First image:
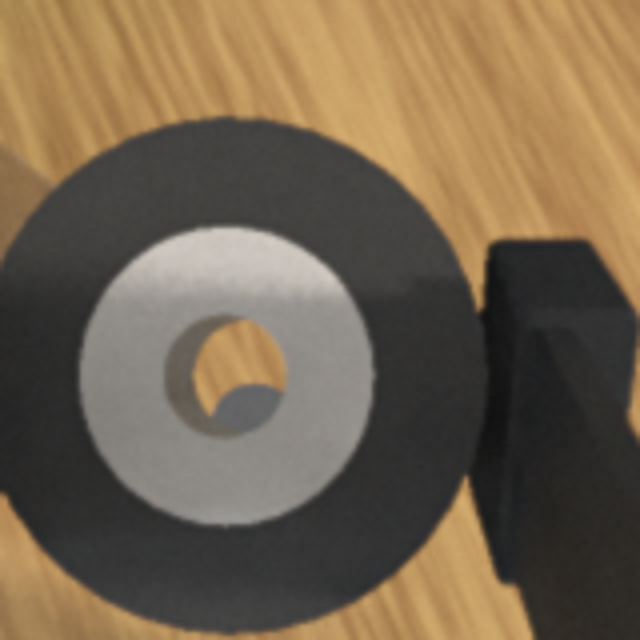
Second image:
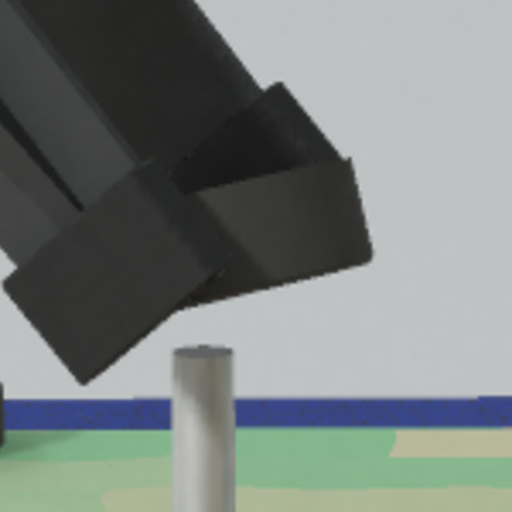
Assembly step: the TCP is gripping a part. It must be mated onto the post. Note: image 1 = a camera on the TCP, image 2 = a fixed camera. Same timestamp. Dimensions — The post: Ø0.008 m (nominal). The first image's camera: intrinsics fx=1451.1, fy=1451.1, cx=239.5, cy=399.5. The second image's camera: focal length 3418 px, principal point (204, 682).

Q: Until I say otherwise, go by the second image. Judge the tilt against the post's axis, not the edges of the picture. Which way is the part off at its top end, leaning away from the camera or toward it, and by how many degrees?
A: Away from the camera, 10°

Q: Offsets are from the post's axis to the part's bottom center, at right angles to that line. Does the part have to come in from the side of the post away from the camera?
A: No

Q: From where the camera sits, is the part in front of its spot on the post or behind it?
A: in front

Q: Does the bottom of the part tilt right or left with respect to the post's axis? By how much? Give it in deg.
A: 13 degrees right
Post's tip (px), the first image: (254, 425)
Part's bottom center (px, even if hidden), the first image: (249, 376)
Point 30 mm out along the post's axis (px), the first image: (231, 323)
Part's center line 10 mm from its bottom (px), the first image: (231, 376)
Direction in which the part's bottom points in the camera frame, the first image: [0.15, -0.02, 0.99]
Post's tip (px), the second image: (203, 351)
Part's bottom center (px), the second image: (222, 298)
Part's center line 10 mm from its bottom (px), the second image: (204, 221)
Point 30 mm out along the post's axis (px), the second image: (201, 116)
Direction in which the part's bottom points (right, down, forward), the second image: [0.23, 0.97, 0.12]
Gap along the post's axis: 7.0 mm
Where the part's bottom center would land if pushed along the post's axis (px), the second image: (223, 353)
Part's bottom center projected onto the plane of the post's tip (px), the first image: (253, 397)

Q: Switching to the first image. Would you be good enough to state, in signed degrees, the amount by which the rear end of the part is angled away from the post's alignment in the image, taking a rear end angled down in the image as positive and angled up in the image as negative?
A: +16°

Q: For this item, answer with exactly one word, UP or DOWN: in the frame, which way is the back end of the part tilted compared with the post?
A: DOWN
